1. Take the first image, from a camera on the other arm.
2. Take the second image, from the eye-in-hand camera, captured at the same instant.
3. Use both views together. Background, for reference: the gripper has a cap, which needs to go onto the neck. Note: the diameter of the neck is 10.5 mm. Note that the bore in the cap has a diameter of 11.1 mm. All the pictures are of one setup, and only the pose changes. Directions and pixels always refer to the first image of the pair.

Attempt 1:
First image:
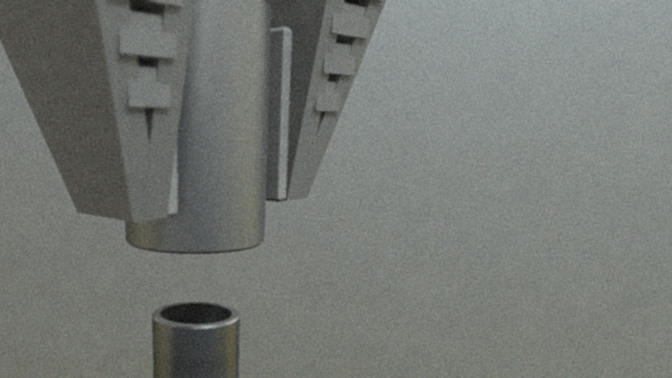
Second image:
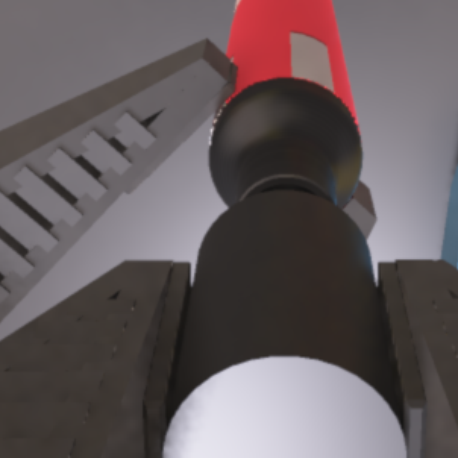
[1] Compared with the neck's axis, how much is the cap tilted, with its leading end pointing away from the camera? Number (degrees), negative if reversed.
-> 0
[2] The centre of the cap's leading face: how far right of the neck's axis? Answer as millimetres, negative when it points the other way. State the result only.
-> 0

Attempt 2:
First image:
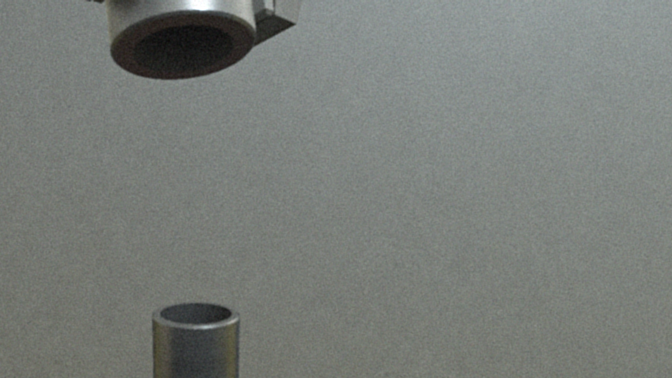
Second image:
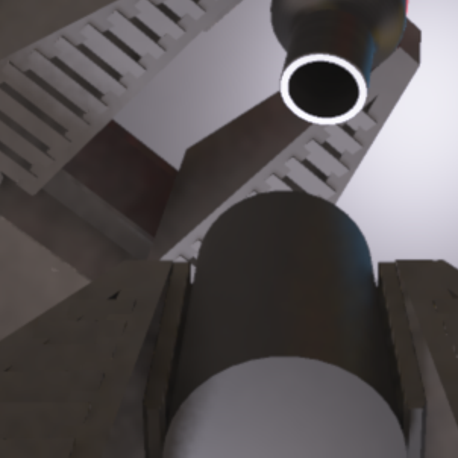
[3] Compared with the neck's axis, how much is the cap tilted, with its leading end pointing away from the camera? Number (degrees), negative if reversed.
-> -19
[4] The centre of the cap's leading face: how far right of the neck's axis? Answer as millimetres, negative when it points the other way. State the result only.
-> -1

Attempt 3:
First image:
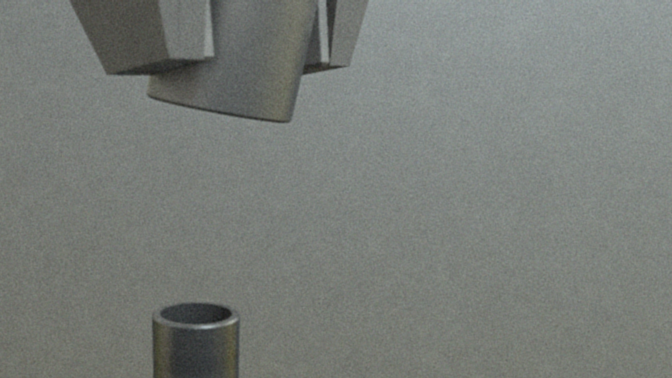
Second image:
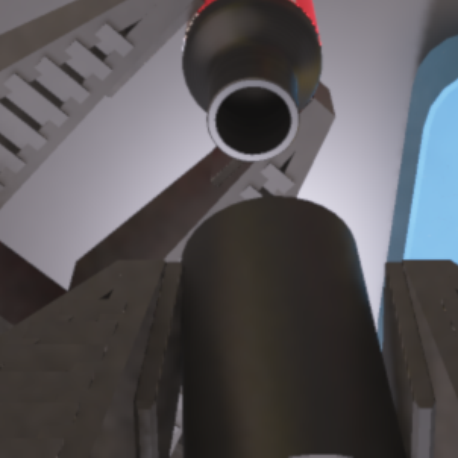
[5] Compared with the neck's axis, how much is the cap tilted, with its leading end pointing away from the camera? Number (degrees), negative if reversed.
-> 5
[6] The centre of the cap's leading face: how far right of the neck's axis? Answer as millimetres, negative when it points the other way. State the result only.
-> 2

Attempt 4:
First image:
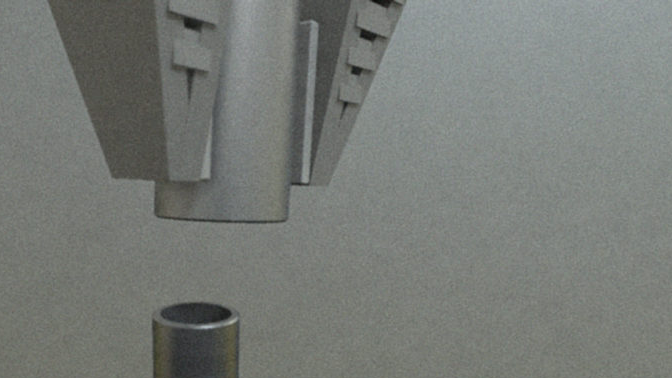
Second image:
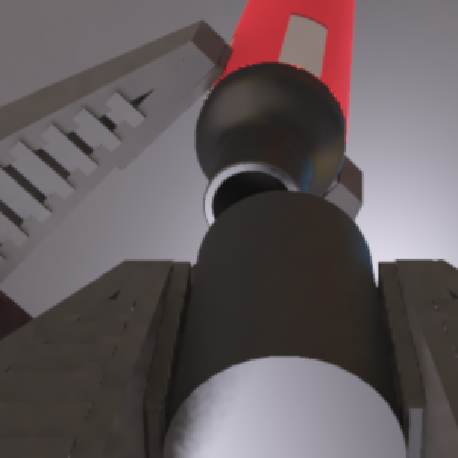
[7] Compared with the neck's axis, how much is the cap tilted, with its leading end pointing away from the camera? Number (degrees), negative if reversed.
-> -5
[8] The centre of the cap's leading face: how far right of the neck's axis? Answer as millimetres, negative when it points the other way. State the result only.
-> 3

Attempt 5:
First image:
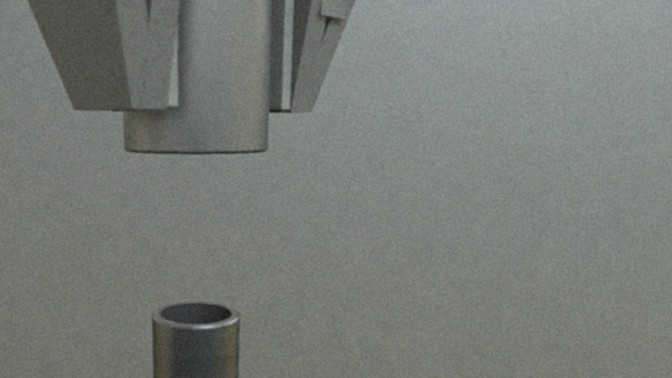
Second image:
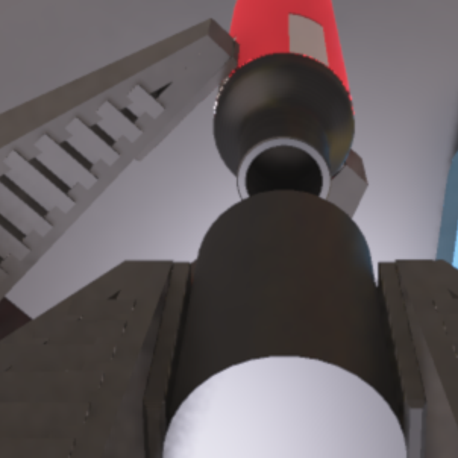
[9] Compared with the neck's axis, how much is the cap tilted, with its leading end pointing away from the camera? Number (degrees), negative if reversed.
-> 0
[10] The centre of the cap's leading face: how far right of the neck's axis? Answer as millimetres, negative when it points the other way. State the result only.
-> 0
